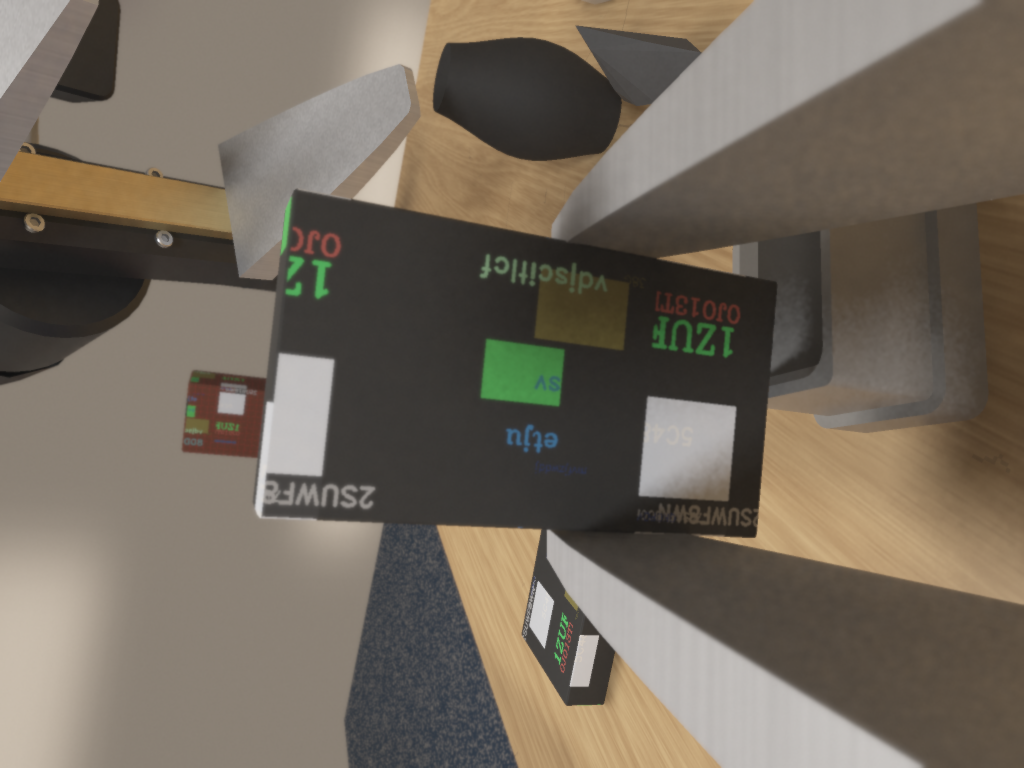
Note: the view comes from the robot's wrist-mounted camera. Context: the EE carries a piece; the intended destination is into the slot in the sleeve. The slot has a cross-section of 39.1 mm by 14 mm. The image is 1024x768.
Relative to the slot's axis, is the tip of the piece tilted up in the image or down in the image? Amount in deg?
0 deg

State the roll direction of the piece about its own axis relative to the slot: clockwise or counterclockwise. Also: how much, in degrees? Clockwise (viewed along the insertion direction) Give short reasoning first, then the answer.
Across its tip, its midline runs from (732, 532) to (753, 286)
Matched to the slot, that would run from (744, 533) to (741, 289)
So it's rolled about 9° clockwise
Answer: Clockwise, 9 deg

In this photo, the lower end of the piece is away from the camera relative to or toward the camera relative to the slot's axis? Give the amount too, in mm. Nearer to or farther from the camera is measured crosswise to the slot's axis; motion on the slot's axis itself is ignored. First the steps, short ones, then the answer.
Tip at (743, 408), slot at (776, 242)
Gap along the axis ≈ 3.2 mm
Pushed straight in, it lands at (761, 410)
Its miss has a component of 19.6 px toward the camera
Scale that way ≈ 4.25 px/mm
Offset = 19.6 / 4.25 = 4.6 mm
Answer: Toward, 4.6 mm

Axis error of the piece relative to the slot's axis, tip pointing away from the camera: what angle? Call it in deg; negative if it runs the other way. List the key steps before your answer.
Tip at (743, 408)
50 mm back along its center line: (411, 369)
If it were straight, that would be at (408, 365)
The difference has a component of 3.8 px toward the camera
At about 1.96 px/mm, that's 3.8 / 1.96 = 1.9 mm
Its rear end leans asin(1.9 / 50) = 2° that way, so its tip points away from the camera
Answer: 2
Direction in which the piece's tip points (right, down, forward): [0.92, 0.11, 0.37]
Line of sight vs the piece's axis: 52 deg
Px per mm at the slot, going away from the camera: 4.2
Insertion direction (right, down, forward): [0.94, 0.12, 0.33]
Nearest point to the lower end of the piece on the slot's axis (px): (759, 238)
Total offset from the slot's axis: 25.2 mm
